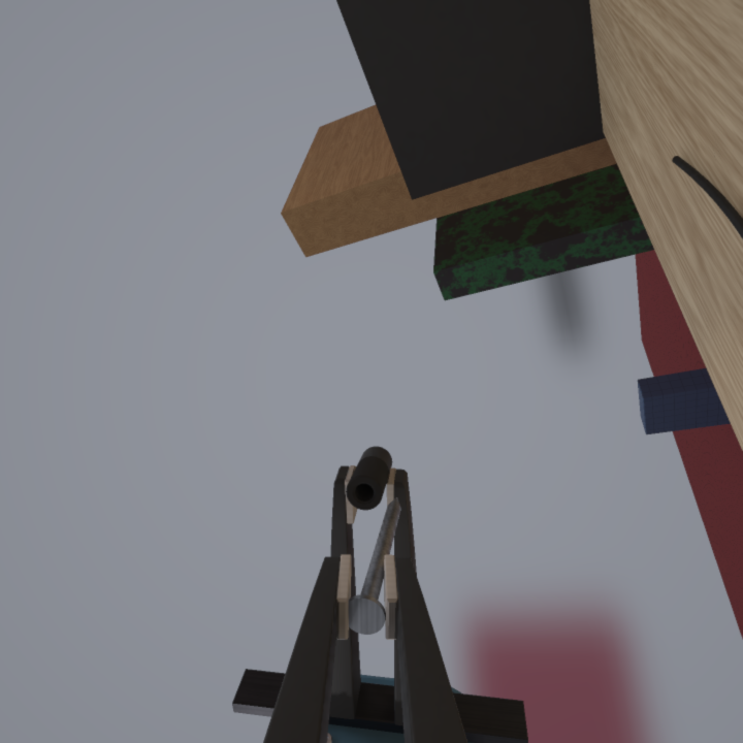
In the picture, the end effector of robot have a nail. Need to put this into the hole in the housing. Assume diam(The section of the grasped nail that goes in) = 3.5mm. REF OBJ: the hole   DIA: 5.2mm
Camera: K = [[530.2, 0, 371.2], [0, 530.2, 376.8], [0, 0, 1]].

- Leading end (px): (396, 498)
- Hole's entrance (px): (364, 493)
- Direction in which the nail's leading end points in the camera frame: [0.18, -0.27, 0.95]
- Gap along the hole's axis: 3.1 mm
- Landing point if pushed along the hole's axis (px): (397, 493)
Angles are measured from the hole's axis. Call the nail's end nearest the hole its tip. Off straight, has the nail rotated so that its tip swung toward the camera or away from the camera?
Toward the camera
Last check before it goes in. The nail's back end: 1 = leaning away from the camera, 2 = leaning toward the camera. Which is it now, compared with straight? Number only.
1
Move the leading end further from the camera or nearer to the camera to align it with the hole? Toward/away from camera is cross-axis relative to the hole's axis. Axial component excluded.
Further
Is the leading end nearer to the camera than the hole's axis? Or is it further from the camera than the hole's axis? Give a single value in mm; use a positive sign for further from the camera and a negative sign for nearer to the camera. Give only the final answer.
-2.9
